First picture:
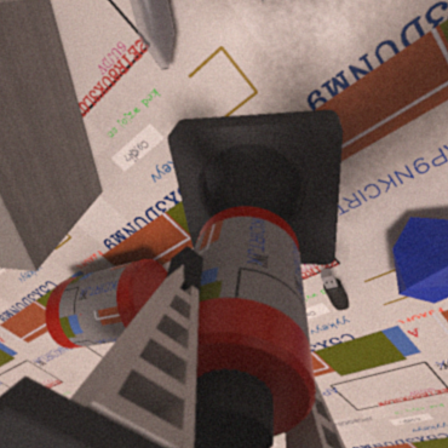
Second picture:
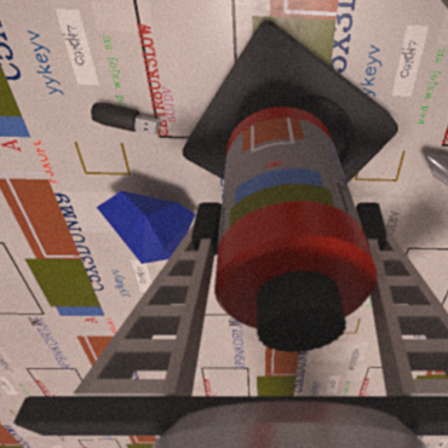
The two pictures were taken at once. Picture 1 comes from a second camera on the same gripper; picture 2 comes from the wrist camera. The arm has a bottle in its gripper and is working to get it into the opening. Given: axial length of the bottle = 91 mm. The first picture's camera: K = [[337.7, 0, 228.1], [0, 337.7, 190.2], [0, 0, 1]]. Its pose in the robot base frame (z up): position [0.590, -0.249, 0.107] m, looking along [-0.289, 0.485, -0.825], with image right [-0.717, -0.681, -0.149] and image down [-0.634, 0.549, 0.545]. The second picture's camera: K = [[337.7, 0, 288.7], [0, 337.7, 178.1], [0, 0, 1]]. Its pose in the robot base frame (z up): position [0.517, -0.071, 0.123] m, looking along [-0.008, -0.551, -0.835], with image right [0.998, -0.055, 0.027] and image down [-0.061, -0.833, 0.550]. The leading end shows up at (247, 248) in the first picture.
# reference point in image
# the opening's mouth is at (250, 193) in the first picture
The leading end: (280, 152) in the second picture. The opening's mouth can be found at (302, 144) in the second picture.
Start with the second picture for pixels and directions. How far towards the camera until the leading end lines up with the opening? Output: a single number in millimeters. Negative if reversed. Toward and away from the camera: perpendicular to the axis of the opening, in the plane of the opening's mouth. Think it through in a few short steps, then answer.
The second picture: leading end at (280, 152), opening at (302, 144)
The first picture: leading end at (247, 248), opening at (250, 193)
Let g be the gap along the axis, d the offset away from the second picture's camera, and s the offset to the right in the second picture
s ≈ -12.2 mm
In the second picture it looks 2.7 mm out along the axis: 0.47 g + 0.88 d + 0.06 s = 2.7
In the first picture it looks 28.8 mm out along the axis: 0.56 g - 0.67 d - 0.49 s = 28.8
Solving: g = 27.7 mm, d = -10.9 mm
So: -10.9

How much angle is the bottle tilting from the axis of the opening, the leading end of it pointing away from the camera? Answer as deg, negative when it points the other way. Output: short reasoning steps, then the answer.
If it were straight, the bottle would be seen about 29° from end-on
It's seen about 35° from end-on
Its tail end leans 35 - 29 = 6° farther from the camera, so its leading end points closer to the camera
So: -6

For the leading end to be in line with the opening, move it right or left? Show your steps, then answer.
Leading end at (280, 152), opening at (302, 144)
Gap along the axis ≈ 27.8 mm
Pushed straight in, it lands at (280, 128)
Its miss has a component of 21.2 px left
Scale that way ≈ 1.73 px/mm
Offset = 21.2 / 1.73 = 12.3 mm
So: Right

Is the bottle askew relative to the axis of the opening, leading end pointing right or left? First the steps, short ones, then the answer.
Leading end at (280, 152)
50 mm back along its center line: (289, 227)
If it were straight, that would be at (281, 217)
The difference has a component of 7.3 px right
At about 2.62 px/mm, that's 7.3 / 2.62 = 2.8 mm
Its tail end leans asin(2.8 / 50) = 3° that way, so its leading end points left
So: Left

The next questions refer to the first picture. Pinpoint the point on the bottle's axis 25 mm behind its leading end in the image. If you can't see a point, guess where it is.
(244, 280)

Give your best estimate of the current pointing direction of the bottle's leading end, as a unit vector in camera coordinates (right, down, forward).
[0.11, -0.44, 0.89]

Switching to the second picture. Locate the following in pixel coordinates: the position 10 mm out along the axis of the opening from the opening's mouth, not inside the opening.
(303, 152)

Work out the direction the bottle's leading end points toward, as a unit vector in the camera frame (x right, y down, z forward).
[-0.09, -0.63, 0.77]

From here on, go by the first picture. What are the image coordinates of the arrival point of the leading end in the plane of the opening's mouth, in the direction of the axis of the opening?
(252, 216)
